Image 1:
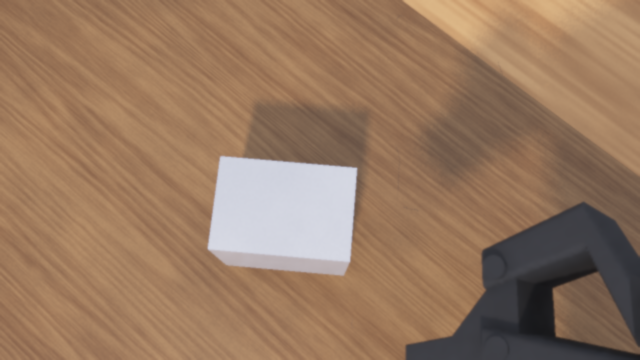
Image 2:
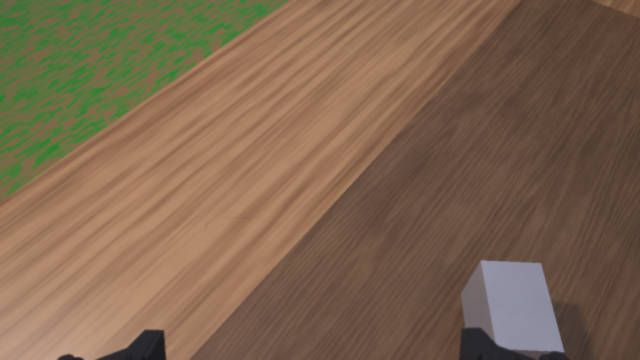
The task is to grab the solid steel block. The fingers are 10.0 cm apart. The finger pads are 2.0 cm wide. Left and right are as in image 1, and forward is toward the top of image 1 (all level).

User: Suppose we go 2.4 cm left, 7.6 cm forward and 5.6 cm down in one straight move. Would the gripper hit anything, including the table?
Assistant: Yes.
